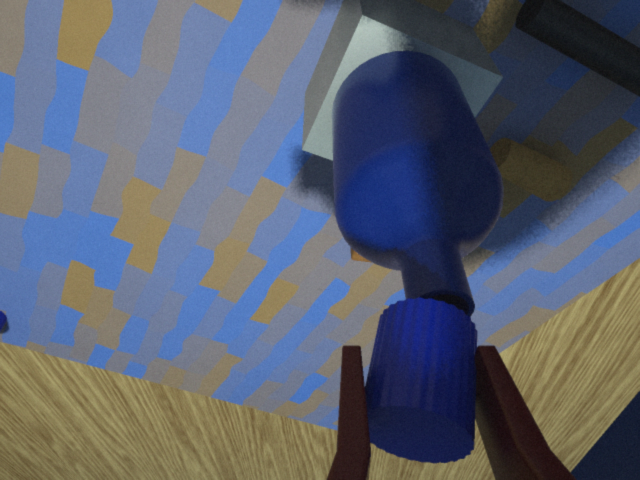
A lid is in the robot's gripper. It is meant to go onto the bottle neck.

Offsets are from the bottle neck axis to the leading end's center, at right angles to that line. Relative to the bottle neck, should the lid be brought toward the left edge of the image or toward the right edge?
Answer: It should be brought toward the right edge.

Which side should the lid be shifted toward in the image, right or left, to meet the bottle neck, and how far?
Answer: Right, 4.4 mm

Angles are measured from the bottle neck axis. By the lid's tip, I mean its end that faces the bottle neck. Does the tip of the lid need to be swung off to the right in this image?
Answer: No.

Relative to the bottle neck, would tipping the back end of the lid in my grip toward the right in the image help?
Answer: Yes

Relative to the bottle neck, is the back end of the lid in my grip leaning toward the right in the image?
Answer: No

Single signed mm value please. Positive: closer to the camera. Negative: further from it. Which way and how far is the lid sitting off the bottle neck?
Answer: 1.6
